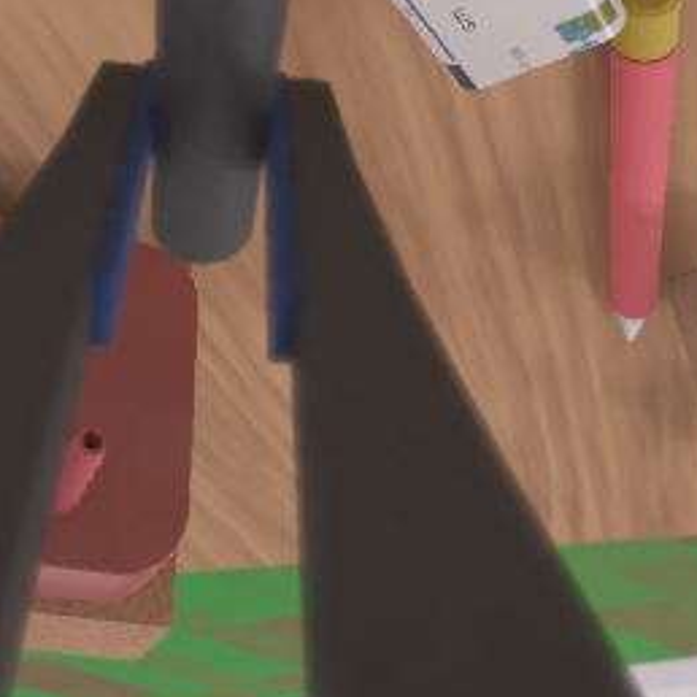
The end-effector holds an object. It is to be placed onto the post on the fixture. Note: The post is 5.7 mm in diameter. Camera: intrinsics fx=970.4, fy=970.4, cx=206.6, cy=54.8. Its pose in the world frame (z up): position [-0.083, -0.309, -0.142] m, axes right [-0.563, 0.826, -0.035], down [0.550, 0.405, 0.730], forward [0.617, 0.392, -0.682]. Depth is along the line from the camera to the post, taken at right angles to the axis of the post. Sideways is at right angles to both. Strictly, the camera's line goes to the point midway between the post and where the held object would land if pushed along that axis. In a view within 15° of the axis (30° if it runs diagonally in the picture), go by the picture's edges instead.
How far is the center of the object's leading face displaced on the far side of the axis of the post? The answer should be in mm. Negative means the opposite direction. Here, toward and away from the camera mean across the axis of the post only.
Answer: -1.6
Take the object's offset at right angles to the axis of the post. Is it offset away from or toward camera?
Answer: Toward
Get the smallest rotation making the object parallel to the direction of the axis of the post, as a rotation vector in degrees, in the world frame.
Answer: [0, 0, -14]
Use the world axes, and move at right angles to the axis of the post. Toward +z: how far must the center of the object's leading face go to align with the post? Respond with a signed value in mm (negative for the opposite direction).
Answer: -1.1
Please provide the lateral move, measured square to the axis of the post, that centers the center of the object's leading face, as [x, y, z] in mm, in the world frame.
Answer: [-0.5, 1.4, -1.1]
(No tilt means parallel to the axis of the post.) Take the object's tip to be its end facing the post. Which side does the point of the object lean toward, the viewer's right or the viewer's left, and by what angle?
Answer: The viewer's right, 13°
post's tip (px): (92, 440)
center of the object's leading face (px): (202, 220)
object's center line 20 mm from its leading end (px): (213, 92)
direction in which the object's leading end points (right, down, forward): [-0.05, 0.68, 0.73]
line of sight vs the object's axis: 34°
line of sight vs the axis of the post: 23°
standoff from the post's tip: 63.5 mm
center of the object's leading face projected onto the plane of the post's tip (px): (81, 446)
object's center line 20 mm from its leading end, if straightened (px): (266, 100)
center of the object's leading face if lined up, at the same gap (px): (216, 214)
